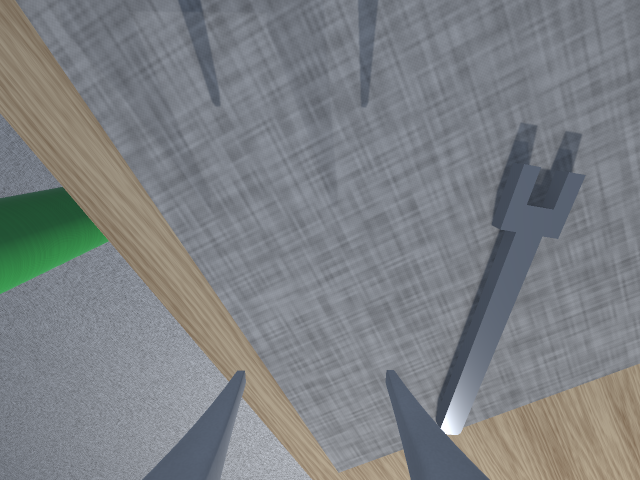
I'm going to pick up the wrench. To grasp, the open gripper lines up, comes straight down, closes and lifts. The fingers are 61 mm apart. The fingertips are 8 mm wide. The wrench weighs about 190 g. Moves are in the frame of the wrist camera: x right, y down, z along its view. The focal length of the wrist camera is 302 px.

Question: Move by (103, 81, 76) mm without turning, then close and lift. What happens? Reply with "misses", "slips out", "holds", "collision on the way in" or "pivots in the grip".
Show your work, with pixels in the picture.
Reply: Open fingertips: (423, 445) and (511, 444)
Their height above the table: 5 mm
Way in: clear.
Between the pads: nothing. They close 9 mm to the side of it.
Answer: misses
